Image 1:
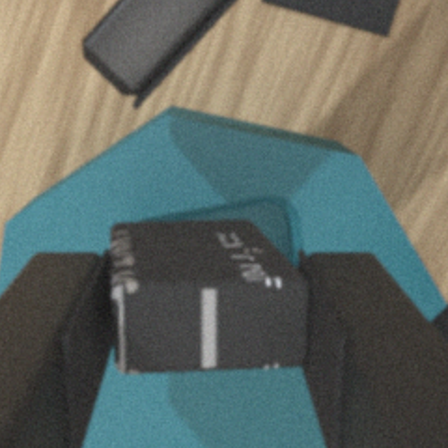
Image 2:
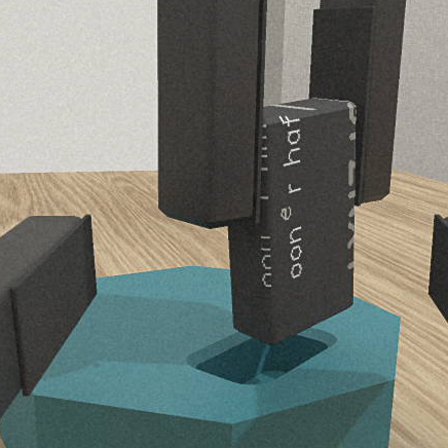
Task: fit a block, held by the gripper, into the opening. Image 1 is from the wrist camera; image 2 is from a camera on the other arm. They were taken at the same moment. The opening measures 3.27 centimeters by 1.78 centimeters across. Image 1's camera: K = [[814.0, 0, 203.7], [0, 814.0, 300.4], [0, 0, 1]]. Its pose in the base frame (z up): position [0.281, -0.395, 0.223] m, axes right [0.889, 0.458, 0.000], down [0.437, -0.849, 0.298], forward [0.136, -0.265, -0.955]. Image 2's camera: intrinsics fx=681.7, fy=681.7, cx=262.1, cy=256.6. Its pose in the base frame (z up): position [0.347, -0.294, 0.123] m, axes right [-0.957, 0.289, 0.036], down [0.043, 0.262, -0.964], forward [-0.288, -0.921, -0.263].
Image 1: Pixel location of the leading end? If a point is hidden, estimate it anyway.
(183, 253)
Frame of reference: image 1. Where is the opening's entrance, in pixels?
(215, 259)
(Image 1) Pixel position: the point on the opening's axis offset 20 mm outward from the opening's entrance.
(216, 286)
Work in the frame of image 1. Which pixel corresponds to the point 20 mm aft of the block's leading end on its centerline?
(193, 279)
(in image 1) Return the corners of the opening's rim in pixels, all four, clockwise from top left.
(127, 231), (287, 202), (300, 286), (145, 314)
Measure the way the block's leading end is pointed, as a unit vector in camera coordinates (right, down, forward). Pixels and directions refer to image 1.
[-0.12, -0.28, 0.95]
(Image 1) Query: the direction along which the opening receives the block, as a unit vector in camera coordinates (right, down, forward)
[0.00, -0.30, 0.95]
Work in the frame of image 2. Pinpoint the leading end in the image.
(295, 318)
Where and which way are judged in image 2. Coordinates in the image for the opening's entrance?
(265, 348)
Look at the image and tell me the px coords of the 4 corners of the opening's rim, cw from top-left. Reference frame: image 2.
(187, 360), (273, 320), (334, 337), (254, 384)
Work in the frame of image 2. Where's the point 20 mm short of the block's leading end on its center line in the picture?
(293, 235)
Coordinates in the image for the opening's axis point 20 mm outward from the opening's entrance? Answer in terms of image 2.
(268, 264)
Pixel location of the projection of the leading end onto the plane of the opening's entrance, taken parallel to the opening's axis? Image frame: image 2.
(293, 345)
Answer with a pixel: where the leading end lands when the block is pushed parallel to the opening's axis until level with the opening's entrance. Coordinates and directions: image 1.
(184, 245)
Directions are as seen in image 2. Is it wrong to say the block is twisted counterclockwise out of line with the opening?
Yes
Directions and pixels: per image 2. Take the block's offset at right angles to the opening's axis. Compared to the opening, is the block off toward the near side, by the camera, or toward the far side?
Toward the far side, 2.6 mm.
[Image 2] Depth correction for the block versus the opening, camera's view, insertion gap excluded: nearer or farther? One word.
nearer
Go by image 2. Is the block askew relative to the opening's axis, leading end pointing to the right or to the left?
right
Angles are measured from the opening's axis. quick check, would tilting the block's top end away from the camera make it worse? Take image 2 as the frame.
no
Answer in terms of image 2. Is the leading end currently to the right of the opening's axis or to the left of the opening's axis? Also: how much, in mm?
6.5 mm right
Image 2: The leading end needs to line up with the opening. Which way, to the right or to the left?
left
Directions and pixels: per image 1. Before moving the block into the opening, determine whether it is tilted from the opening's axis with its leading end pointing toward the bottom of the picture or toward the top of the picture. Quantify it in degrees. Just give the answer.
1.1° down
